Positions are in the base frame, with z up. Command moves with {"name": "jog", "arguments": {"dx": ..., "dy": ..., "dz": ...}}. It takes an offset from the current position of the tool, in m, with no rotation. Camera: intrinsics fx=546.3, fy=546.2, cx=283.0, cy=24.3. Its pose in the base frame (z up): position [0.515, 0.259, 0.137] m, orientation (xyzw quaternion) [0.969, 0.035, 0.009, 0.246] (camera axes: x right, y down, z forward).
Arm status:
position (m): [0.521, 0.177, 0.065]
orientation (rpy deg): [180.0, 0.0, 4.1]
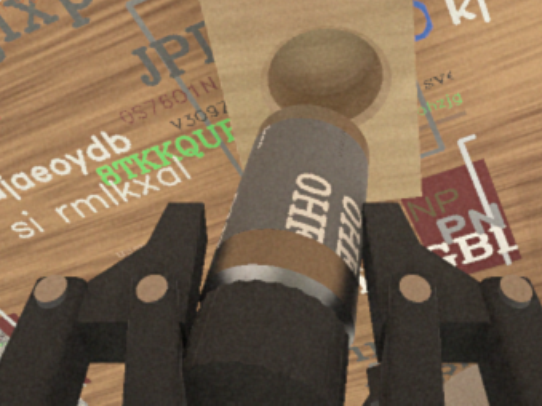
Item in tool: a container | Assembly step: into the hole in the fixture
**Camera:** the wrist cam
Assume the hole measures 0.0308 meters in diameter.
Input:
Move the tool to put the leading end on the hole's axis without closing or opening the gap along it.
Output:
{"name": "jog", "arguments": {"dx": 0.004, "dy": 0.001, "dz": 0.000}}
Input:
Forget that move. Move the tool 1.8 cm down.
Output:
{"name": "jog", "arguments": {"dx": 0.000, "dy": 0.000, "dz": -0.018}}
